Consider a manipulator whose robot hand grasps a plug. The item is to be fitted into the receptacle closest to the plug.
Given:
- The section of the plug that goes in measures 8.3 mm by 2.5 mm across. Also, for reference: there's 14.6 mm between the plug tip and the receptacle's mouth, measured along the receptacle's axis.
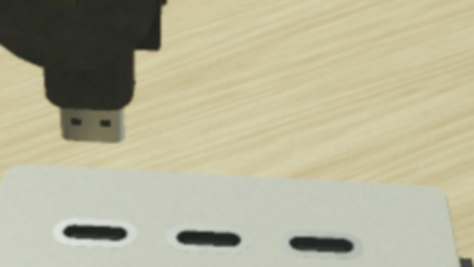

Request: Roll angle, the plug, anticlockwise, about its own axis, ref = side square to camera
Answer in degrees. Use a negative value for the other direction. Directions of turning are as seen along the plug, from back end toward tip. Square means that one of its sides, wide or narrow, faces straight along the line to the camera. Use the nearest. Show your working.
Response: Across its tip, its midline runs from (61, 136) to (124, 139)
Square to the camera, that would run from (61, 139) to (124, 136)
So it's rolled about 9° clockwise
=> -9
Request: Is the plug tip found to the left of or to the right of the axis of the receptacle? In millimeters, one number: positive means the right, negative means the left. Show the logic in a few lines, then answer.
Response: Tip at (93, 137), receptacle at (95, 232)
Gap along the axis ≈ 14.6 mm
Pushed straight in, it lands at (97, 224)
Its miss has a component of 2.2 px to the right
Scale that way ≈ 7.33 px/mm
Offset = 2.2 / 7.33 = 0.3 mm
=> +0.3
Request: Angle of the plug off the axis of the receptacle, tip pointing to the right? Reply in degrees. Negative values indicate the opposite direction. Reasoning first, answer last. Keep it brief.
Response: Tip at (93, 137)
10 mm back along its center line: (89, 72)
If it were straight, that would be at (90, 71)
The difference has a component of 0.5 px to the left
At about 8.15 px/mm, that's 0.5 / 8.15 = 0.1 mm
Its back end leans asin(0.1 / 10) = 1° that way, so its tip points to the right
=> +1
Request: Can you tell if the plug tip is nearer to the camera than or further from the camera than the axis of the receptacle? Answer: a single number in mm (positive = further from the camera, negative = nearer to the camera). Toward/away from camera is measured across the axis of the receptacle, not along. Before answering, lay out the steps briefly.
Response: Tip at (93, 137), receptacle at (95, 232)
Gap along the axis ≈ 14.6 mm
Pushed straight in, it lands at (97, 224)
Its miss has a component of 8.0 px further from the camera
Scale that way ≈ 4.65 px/mm
Offset = 8.0 / 4.65 = 1.7 mm
=> +1.7
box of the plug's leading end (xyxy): [61, 131, 125, 144]
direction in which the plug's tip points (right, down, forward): [-0.05, 0.74, 0.67]
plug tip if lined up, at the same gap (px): (91, 145)
